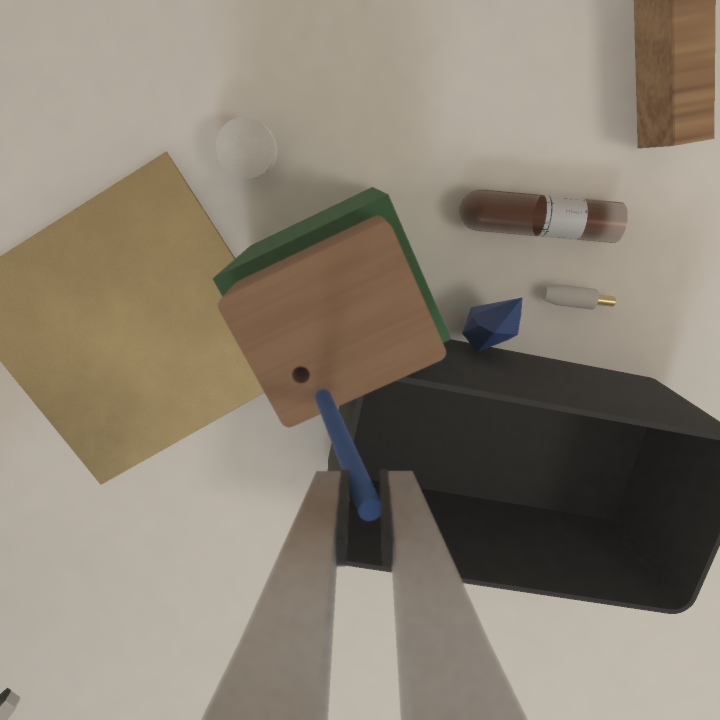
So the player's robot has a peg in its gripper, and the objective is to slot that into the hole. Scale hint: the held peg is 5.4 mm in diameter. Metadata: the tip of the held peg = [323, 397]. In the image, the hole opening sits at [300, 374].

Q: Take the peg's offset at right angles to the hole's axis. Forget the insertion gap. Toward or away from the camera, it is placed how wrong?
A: Too far away from the camera
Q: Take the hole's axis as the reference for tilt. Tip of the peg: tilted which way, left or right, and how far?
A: 10° to the left
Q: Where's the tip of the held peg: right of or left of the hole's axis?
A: Right
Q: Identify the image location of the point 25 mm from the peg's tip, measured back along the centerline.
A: [336, 429]
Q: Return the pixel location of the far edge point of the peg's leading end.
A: [322, 404]
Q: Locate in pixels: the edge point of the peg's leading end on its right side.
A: [331, 397]
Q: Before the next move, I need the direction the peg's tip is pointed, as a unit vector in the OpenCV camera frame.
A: [-0.22, -0.31, 0.93]
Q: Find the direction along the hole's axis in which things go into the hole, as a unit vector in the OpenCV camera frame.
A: [-0.04, -0.30, 0.95]
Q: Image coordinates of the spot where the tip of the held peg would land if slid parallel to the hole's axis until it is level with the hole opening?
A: [323, 396]
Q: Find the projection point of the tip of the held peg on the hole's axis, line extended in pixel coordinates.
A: [300, 375]
